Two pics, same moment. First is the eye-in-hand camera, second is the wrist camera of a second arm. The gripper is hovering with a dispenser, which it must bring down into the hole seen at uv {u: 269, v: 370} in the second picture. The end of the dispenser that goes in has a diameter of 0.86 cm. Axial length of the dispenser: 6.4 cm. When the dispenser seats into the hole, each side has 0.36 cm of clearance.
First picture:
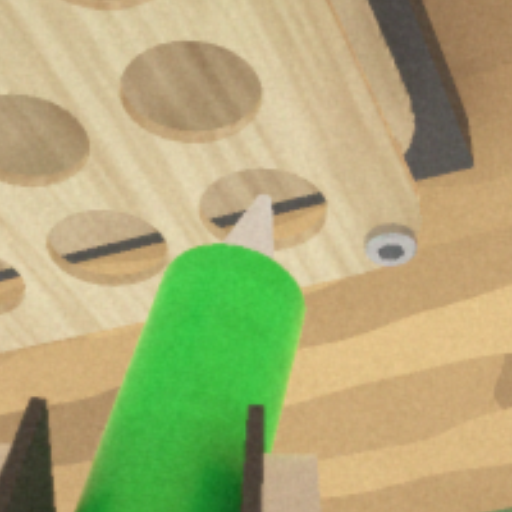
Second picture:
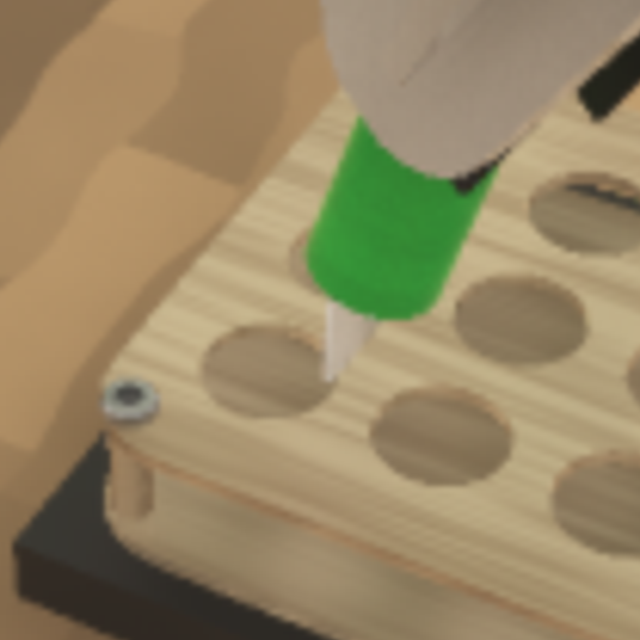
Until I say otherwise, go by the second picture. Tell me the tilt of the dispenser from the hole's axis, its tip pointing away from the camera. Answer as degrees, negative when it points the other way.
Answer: +1
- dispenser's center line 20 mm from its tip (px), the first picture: (225, 321)

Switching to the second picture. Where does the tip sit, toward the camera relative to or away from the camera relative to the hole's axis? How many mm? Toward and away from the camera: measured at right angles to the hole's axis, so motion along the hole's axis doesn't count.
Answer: 7.5 mm toward
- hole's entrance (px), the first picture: (263, 211)
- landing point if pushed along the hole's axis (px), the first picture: (265, 156)
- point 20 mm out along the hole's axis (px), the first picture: (260, 348)
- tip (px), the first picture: (264, 200)
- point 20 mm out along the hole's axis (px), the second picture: (272, 236)

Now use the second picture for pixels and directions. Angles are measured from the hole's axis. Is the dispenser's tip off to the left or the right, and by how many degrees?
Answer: The left, 15°

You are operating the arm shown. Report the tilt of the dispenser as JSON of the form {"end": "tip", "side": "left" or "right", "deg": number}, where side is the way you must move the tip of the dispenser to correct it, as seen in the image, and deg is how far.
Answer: {"end": "tip", "side": "right", "deg": 15}
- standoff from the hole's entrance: 6.6 mm

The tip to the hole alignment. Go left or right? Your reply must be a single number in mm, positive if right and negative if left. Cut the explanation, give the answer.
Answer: -6.5
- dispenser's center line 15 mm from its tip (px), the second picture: (368, 280)
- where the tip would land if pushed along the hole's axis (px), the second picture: (325, 418)
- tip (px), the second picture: (327, 375)

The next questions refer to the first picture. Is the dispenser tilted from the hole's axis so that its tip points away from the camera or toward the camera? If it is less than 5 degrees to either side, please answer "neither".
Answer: away

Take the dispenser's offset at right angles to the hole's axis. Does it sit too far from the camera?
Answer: No.

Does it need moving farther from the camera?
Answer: Yes.
